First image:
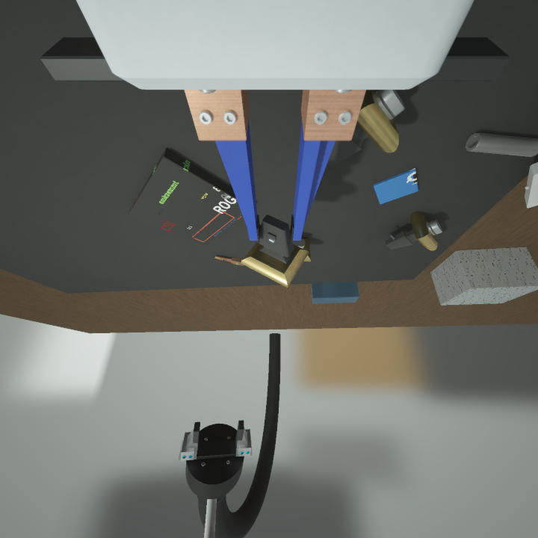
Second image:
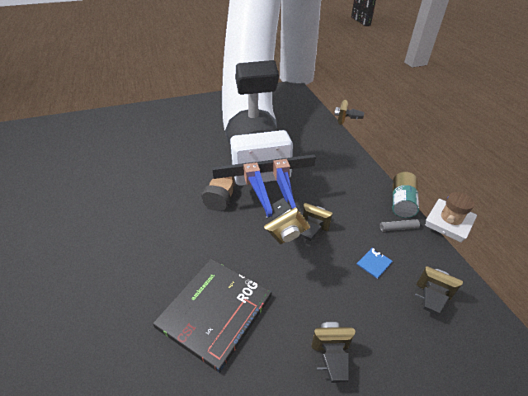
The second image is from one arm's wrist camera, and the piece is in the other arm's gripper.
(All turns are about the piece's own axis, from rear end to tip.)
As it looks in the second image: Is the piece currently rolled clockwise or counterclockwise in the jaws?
Counterclockwise

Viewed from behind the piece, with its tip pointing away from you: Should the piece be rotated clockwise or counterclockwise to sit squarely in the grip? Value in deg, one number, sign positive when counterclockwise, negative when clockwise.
30.5
